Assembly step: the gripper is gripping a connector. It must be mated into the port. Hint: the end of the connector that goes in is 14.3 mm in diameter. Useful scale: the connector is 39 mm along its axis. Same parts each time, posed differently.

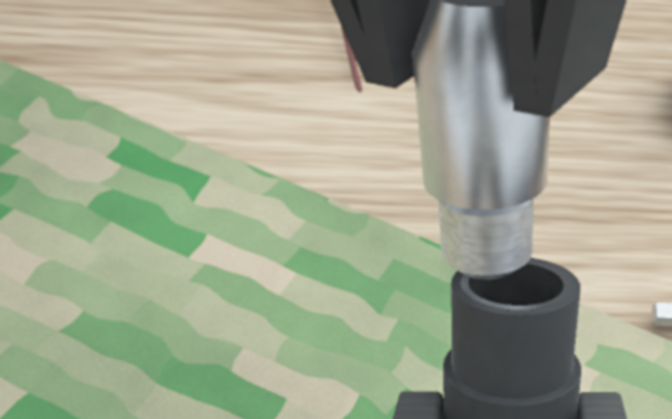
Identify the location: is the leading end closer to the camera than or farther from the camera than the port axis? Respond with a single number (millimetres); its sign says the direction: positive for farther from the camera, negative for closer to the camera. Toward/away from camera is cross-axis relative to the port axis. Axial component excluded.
2.6
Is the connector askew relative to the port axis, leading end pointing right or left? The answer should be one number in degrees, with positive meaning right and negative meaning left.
2
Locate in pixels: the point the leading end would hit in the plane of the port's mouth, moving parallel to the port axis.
(487, 275)

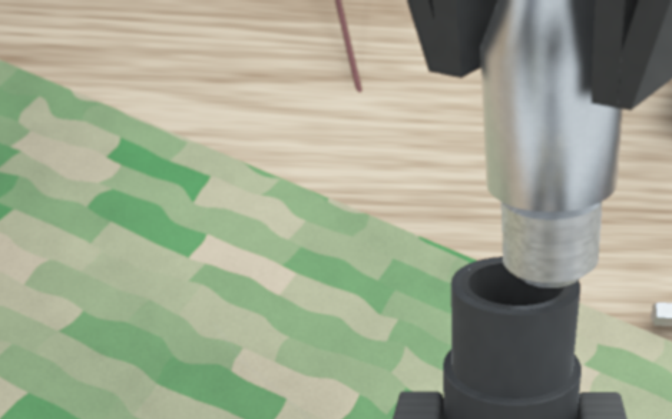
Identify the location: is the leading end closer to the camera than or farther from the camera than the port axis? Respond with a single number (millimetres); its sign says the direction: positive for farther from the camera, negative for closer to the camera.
-3.1
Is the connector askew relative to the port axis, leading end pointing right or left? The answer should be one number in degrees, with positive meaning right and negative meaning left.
3
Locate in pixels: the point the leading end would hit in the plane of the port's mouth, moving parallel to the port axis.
(548, 294)

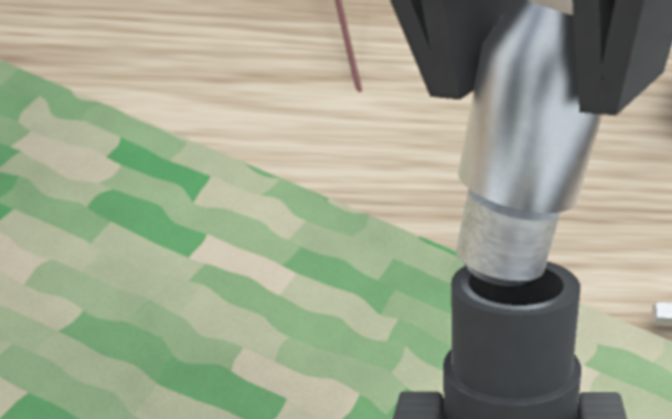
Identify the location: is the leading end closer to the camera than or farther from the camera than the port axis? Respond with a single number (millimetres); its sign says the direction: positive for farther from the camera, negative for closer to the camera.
2.2
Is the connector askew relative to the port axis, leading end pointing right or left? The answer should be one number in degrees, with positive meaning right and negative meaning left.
-11
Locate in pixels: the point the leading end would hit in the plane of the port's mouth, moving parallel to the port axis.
(497, 276)

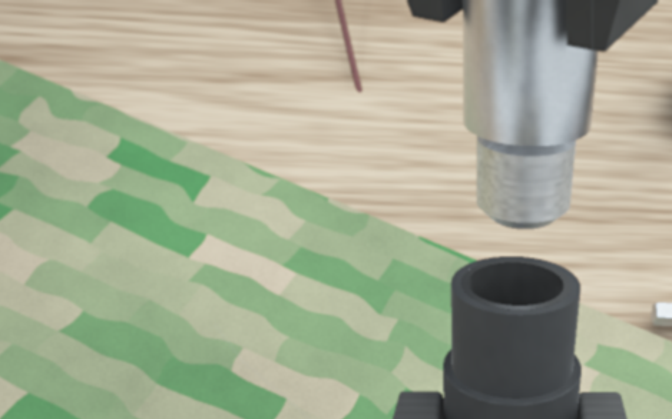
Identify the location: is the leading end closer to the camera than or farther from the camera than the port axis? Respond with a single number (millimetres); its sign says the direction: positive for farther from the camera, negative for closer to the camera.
3.7
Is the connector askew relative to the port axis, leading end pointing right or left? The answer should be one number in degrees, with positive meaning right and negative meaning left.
0
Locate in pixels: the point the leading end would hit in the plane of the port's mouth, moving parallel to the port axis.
(520, 273)
